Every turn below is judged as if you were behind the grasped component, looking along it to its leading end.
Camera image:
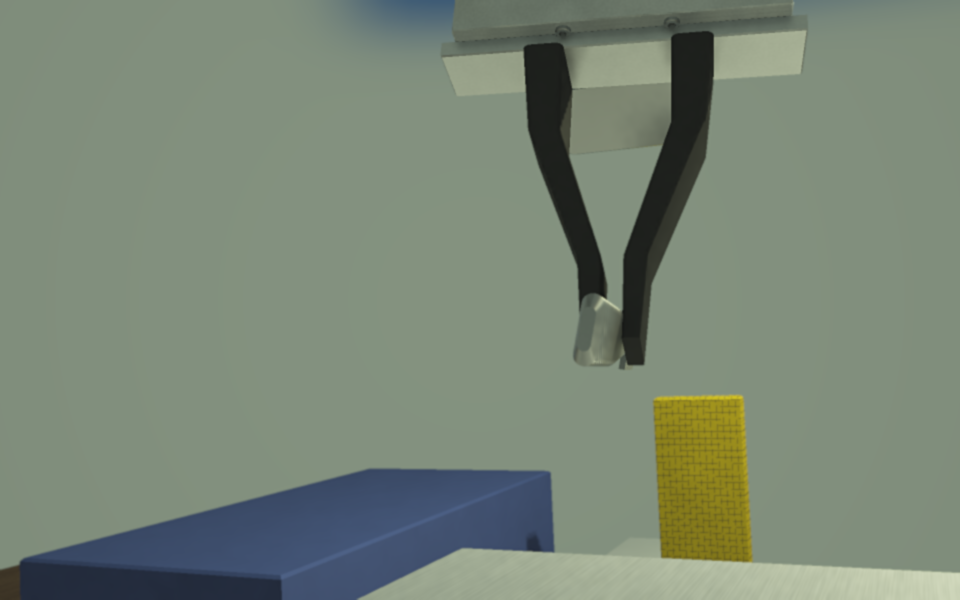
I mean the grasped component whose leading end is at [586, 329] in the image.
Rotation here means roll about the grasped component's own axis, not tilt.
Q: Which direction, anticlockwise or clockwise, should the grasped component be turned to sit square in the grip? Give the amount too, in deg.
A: 10° clockwise
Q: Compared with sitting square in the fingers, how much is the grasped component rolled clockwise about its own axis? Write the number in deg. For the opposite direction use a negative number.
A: -10
